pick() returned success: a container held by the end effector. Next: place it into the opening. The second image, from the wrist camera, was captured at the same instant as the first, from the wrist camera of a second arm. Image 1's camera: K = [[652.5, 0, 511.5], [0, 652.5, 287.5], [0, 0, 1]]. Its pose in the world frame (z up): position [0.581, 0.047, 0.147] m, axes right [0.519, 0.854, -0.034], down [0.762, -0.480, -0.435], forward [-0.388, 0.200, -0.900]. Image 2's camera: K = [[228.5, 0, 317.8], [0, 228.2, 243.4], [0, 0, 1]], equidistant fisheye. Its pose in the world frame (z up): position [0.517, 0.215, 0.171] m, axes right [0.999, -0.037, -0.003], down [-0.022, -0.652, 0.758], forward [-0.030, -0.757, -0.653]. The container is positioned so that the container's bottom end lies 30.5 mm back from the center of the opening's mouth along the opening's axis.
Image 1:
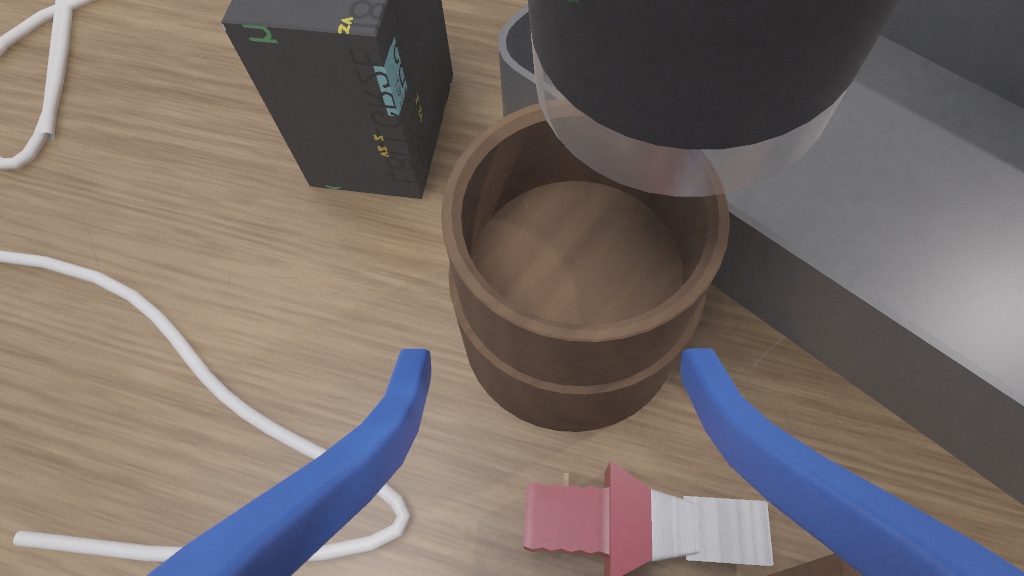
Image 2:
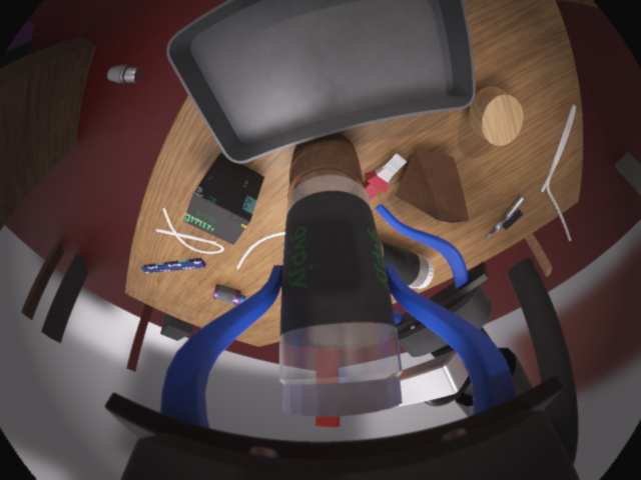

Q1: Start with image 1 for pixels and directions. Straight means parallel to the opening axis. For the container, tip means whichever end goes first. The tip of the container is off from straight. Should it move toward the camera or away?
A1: toward
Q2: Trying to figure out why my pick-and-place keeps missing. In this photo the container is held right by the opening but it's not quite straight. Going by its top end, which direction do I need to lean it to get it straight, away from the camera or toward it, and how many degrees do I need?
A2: Away from the camera, 4.9°
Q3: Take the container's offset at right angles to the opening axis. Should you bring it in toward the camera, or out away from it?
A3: In toward the camera
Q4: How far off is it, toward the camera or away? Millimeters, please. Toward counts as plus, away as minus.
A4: -12.7 mm
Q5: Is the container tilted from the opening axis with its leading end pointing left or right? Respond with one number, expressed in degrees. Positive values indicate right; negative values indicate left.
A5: +2.3
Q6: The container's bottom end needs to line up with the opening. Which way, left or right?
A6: left
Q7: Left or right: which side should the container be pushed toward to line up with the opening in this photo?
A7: left
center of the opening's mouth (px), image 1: (583, 207)
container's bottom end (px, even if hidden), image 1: (680, 74)
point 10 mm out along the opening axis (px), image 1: (587, 180)
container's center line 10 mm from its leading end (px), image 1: (689, 35)
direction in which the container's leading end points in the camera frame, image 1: [0.09, 0.37, 0.93]
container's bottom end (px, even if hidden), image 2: (328, 205)
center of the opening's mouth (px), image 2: (326, 199)
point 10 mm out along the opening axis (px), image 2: (326, 207)
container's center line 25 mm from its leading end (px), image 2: (330, 234)
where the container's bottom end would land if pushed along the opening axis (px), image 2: (327, 180)
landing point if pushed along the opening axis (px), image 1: (654, 171)
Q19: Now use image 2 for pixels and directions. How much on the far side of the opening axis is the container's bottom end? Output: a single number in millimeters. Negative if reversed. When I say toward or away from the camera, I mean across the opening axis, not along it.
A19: -18.8
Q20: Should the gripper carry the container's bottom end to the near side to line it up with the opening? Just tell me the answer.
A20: no
